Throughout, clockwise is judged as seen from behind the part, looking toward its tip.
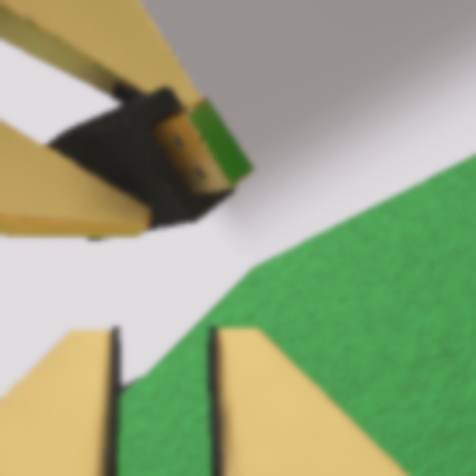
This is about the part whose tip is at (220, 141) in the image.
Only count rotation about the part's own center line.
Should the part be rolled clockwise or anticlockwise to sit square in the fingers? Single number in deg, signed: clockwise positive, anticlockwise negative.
20
